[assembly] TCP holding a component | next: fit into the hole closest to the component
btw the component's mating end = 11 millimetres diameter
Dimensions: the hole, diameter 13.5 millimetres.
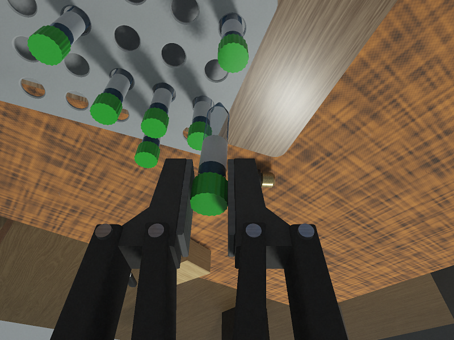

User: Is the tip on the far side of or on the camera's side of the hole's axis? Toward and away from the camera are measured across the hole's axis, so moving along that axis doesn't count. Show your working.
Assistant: Tip at (219,104), hole at (216,71)
Gap along the axis ≈ 32.1 mm
Pushed straight in, it lands at (220,74)
Its miss has a component of 3.0 px away from the camera
Scale that way ≈ 1.6 px/mm
Offset = 3.0 / 1.6 = 1.9 mm
So: far side

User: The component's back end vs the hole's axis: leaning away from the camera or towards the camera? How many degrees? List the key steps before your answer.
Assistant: If it were straight, the component would be seen about 33° from end-on
It's seen about 33° from end-on
Its back end leans 33 - 33 = 0°
So: 0°

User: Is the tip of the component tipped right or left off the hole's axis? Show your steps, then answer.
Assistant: Tip at (219,104)
50 mm back along its center line: (211,176)
If it were straight, that would be at (217,176)
The difference has a component of 5.4 px left
At about 2.57 px/mm, that's 5.4 / 2.57 = 2.1 mm
Its back end leans asin(2.1 / 50) = 2° that way, so its tip points right
So: right
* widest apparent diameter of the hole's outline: 23 px
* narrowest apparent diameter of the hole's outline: 22 px
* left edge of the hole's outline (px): (204,70)
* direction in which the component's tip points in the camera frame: [0.04, -0.72, 0.69]
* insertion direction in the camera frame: [0.00, -0.72, 0.69]
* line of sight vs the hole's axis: 27°
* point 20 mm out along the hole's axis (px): (215,88)
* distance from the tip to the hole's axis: 3.3 mm
